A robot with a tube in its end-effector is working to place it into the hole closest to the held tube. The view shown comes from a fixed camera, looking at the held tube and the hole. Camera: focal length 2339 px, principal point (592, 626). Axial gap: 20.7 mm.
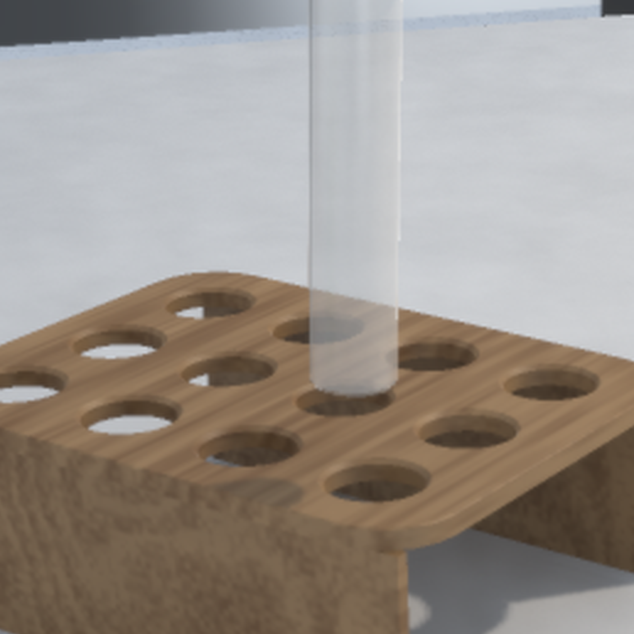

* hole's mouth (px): (375, 479)
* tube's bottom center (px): (352, 383)
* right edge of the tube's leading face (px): (392, 383)
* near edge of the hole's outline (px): (376, 500)
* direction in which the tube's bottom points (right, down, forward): [-0.05, 0.90, 0.43]
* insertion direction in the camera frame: [-0.01, 0.89, 0.45]
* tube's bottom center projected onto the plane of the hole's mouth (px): (356, 480)
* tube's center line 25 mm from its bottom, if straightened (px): (348, 260)
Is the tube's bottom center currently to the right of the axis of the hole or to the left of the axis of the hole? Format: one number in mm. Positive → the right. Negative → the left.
-3.7
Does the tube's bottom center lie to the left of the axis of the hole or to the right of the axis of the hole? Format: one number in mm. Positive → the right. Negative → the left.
-3.7
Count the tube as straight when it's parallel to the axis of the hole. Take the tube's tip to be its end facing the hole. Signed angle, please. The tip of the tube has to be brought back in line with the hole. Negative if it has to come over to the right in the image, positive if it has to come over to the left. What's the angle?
-2°
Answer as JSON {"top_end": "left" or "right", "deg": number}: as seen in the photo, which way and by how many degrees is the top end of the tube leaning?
{"top_end": "right", "deg": 2}
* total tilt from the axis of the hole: 3°
